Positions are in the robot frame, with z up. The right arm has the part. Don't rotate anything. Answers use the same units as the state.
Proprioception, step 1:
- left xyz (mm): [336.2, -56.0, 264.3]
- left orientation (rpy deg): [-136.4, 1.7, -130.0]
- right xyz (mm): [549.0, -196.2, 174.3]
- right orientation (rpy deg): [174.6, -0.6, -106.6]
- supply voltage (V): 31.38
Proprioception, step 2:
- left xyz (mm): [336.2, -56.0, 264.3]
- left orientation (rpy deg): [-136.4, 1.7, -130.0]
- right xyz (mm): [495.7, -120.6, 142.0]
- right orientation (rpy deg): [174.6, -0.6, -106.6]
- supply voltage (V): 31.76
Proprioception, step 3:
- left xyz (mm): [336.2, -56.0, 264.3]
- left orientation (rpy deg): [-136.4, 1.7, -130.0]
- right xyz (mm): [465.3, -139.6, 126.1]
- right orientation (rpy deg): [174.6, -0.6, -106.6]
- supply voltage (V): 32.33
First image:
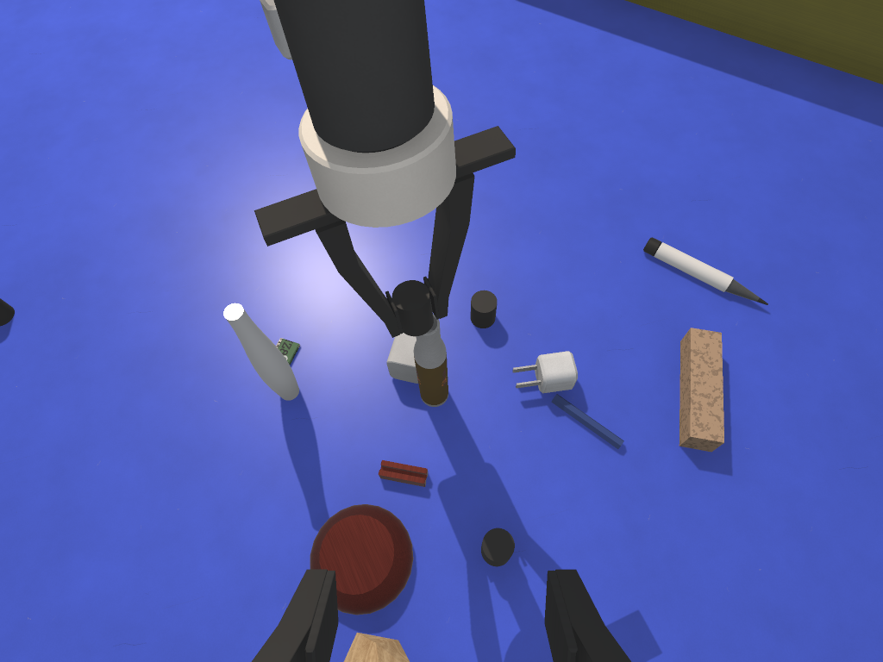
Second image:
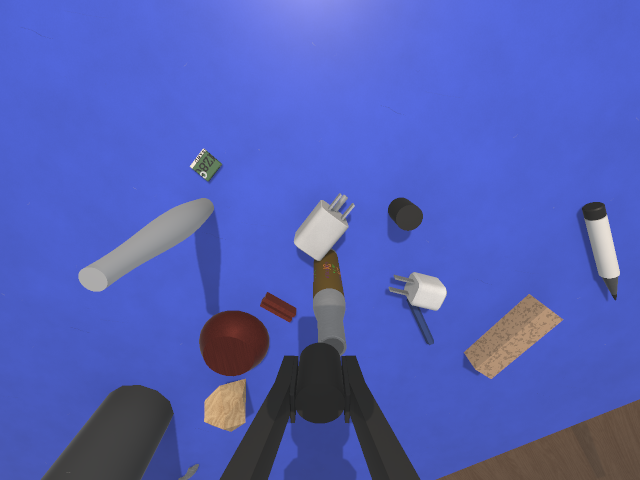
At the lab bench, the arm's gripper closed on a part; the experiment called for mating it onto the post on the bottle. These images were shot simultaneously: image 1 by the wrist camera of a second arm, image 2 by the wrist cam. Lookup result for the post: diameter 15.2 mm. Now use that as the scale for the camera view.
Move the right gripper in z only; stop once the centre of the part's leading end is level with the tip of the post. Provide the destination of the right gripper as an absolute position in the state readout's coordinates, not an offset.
[465.3, -139.6, 118.2]
